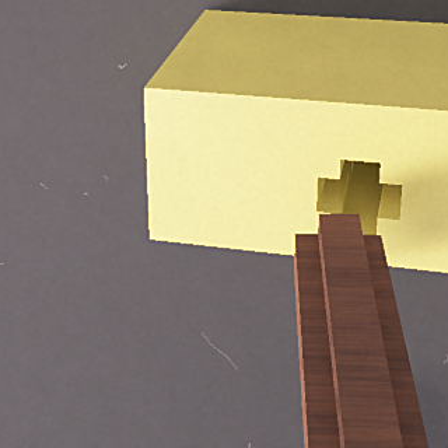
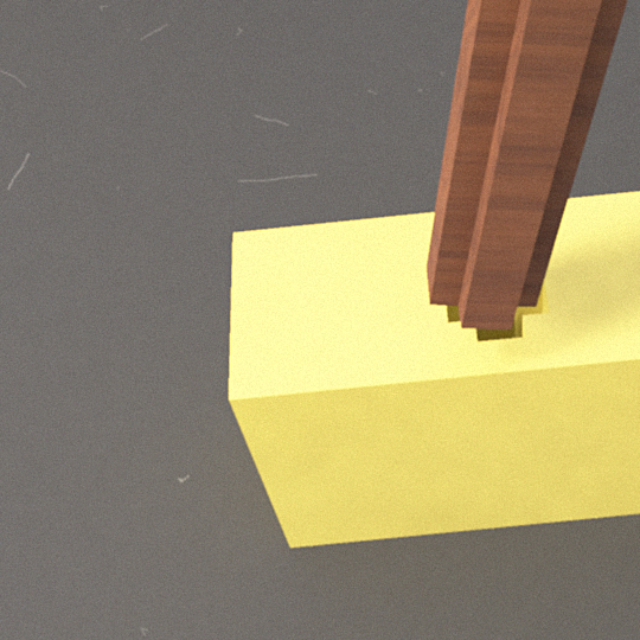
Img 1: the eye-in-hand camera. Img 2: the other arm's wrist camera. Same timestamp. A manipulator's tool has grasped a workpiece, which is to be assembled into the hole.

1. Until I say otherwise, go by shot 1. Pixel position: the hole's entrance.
[358, 198]

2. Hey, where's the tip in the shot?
[336, 249]

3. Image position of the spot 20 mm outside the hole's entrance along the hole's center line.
[349, 243]

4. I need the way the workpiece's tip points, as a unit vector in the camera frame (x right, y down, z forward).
[0.07, -0.38, 0.92]

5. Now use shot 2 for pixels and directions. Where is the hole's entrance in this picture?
[496, 299]

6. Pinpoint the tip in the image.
[479, 291]

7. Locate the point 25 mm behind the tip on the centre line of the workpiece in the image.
[504, 182]

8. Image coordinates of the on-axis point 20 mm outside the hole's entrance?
[493, 223]

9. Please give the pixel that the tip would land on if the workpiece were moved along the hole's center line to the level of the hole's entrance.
[481, 330]

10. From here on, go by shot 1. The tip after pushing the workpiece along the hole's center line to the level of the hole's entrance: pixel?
[342, 224]

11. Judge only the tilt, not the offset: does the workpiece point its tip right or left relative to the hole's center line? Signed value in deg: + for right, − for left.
-10

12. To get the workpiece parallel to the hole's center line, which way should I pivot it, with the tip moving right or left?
Right

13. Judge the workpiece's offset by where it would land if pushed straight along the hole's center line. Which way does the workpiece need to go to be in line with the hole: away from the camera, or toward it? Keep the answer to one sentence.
It needs to go toward the camera.

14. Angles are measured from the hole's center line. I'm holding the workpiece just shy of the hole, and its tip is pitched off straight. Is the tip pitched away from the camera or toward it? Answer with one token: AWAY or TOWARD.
AWAY

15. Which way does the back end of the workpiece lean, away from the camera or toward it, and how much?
Toward the camera, 2 degrees.
